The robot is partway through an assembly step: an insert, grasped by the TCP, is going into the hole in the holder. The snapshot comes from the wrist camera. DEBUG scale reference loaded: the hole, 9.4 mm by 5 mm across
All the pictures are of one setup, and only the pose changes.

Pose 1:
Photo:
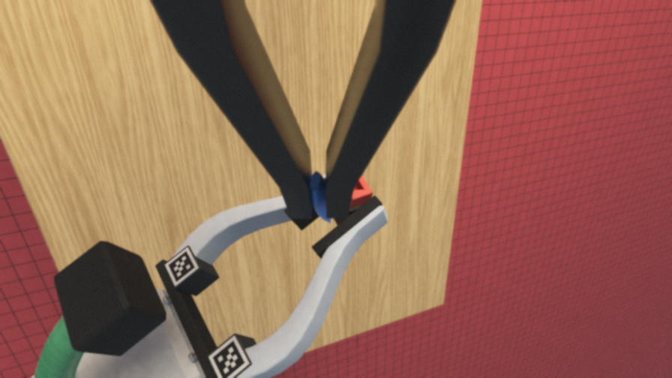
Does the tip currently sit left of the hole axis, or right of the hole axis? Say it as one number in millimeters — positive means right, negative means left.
-11
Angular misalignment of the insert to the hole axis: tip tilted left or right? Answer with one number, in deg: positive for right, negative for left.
6.4
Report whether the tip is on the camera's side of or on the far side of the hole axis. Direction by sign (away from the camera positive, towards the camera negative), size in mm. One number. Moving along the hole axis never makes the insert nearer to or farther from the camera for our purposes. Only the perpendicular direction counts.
-22
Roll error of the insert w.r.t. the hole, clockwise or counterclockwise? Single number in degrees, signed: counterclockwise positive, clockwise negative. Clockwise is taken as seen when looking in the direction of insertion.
-33.5
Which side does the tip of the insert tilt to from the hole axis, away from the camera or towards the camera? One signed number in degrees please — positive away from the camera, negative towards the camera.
18.3
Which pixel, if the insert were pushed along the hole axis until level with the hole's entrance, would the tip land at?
(327, 215)
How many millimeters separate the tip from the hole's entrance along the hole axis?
1 mm

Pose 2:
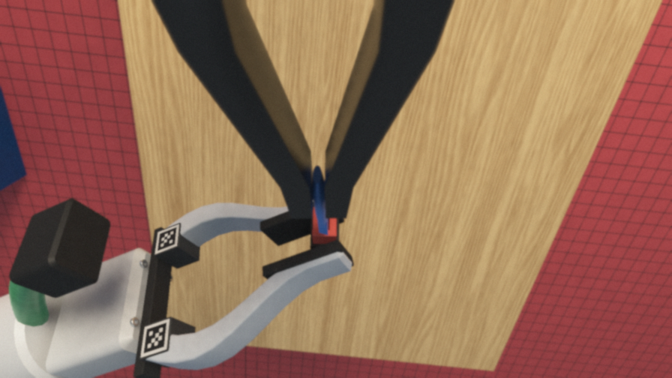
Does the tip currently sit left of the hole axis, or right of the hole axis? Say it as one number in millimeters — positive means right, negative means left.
0
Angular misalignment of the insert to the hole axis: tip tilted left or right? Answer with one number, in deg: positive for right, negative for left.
1.8
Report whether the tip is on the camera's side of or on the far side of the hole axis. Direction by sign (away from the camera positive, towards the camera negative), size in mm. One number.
-6
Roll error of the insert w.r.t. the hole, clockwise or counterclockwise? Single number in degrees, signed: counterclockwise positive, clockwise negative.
0.0
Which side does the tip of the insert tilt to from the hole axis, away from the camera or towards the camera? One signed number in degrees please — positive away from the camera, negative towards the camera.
3.5
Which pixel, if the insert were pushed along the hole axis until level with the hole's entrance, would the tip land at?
(323, 231)
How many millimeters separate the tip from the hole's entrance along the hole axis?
4 mm

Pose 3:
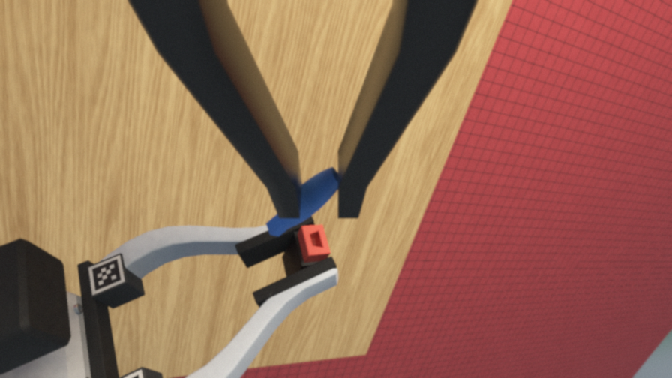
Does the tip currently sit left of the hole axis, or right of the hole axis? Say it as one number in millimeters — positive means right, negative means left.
-21
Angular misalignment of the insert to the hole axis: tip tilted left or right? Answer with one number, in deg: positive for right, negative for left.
-19.5
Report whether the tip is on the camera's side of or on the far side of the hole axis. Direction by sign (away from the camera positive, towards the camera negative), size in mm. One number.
-12
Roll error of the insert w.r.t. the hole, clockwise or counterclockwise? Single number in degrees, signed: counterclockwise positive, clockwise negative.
13.5
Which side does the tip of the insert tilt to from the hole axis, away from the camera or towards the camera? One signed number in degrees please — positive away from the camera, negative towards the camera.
-10.3
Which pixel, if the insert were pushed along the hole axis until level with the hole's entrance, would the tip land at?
(267, 240)
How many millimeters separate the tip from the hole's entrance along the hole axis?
10 mm

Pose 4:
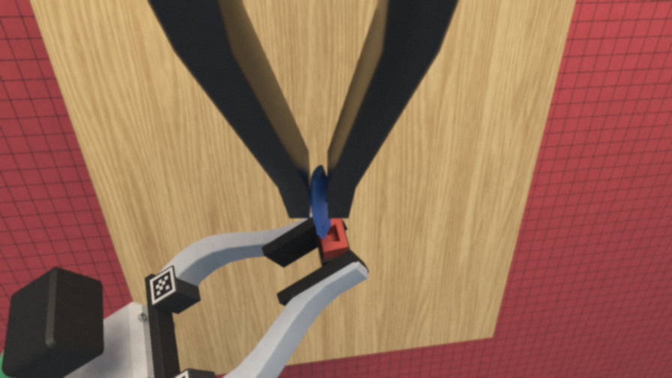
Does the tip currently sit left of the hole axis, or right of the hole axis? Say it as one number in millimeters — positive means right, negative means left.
-4
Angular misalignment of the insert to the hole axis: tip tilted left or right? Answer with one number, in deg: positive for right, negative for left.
0.0
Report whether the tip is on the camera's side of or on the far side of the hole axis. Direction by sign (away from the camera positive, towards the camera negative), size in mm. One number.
1
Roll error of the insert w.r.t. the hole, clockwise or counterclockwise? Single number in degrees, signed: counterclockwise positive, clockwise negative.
-36.0
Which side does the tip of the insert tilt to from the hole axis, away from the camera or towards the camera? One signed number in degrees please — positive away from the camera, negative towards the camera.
0.0
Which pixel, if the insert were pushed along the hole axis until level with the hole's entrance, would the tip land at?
(323, 231)
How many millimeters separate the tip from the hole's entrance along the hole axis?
1 mm
